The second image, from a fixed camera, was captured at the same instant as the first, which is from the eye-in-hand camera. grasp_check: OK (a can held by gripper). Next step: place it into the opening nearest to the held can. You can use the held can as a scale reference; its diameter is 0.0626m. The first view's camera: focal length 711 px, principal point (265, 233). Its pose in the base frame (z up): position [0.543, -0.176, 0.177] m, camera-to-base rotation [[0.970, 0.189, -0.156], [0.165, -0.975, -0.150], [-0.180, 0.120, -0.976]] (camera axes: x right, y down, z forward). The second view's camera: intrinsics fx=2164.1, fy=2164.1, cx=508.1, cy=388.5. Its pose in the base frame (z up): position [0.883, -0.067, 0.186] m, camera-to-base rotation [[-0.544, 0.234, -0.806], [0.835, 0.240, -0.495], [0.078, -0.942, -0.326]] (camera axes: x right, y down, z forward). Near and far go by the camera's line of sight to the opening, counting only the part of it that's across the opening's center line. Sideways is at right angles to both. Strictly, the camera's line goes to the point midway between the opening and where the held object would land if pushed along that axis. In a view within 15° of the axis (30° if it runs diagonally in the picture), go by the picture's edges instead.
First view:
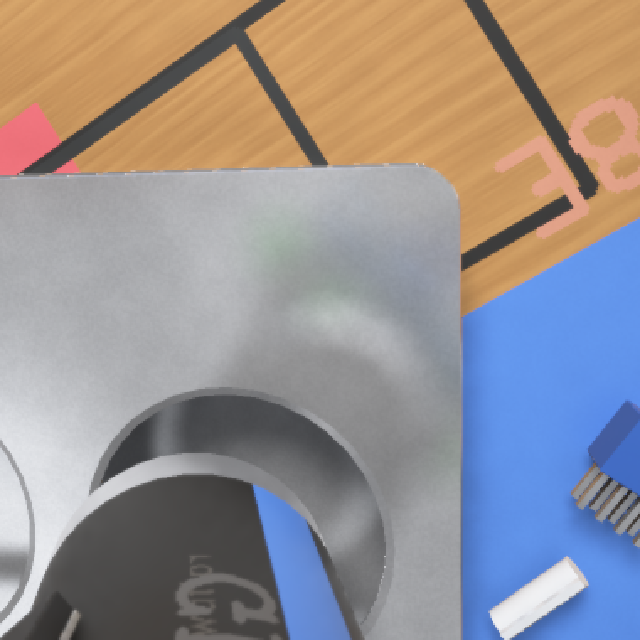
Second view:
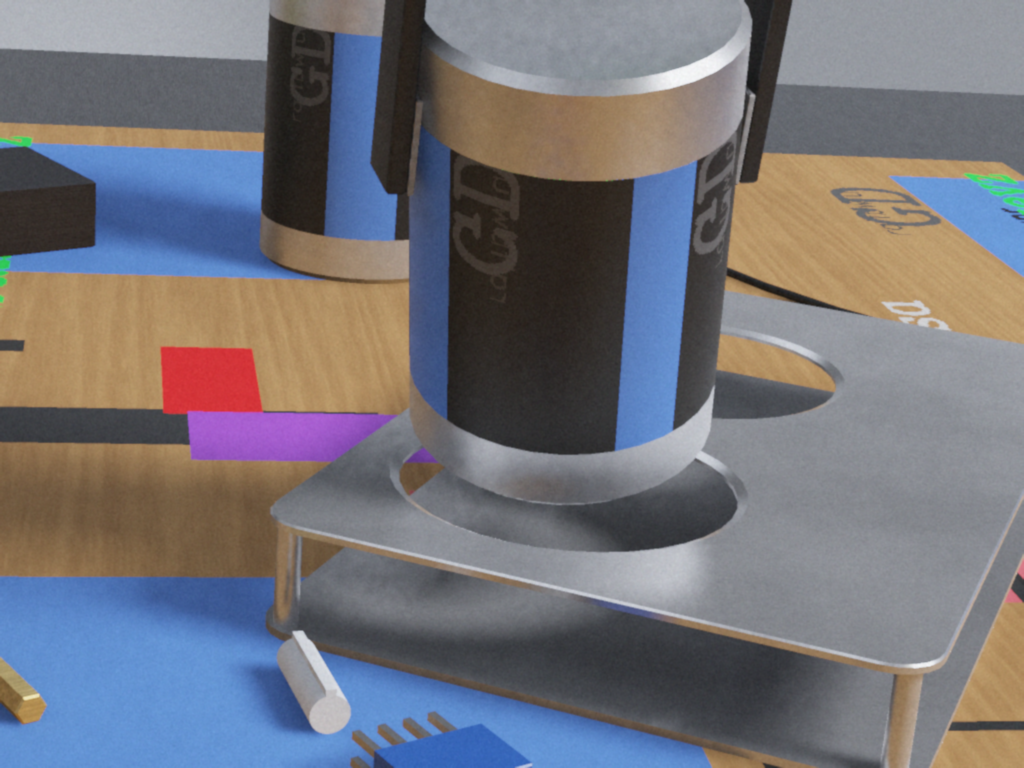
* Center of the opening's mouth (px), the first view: (234, 540)
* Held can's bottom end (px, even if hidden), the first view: (190, 588)
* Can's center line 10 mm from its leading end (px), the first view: (190, 614)
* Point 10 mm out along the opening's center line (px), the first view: (224, 564)
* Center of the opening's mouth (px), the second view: (568, 479)
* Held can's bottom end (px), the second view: (559, 415)
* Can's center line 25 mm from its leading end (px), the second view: (564, 316)
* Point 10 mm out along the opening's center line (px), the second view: (573, 434)
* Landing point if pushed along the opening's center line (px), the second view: (555, 462)
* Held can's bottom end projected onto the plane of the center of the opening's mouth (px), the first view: (202, 561)
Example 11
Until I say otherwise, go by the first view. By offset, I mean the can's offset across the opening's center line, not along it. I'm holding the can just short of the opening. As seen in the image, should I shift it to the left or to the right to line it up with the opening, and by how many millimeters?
To the right, 4.7 mm
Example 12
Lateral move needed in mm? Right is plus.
4.7 mm
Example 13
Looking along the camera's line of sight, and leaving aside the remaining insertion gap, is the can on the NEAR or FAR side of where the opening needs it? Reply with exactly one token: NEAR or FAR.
FAR
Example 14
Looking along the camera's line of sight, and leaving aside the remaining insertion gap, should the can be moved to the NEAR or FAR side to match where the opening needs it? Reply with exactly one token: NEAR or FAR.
NEAR
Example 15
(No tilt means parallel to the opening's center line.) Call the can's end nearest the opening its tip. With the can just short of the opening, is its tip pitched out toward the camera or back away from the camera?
Back away from the camera
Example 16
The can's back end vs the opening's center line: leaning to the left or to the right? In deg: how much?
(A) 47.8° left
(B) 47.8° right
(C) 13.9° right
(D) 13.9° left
C
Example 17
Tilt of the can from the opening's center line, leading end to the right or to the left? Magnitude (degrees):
13.9° left
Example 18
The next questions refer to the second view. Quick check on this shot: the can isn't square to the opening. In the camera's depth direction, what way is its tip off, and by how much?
Away from the camera, 17.4°
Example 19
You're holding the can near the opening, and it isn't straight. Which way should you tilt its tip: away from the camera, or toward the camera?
toward
